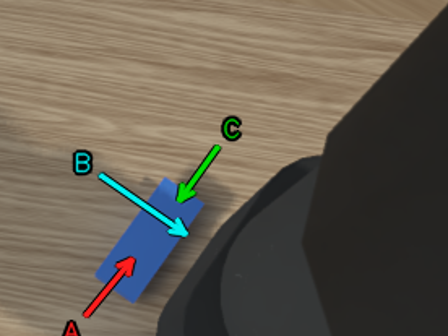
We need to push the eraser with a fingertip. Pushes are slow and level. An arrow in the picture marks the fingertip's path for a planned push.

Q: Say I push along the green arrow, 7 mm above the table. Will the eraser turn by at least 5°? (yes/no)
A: no
